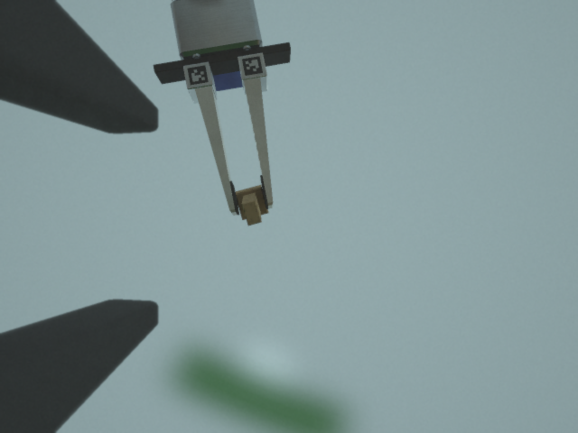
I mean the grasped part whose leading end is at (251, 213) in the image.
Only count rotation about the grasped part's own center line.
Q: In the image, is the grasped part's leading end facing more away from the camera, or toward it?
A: Toward
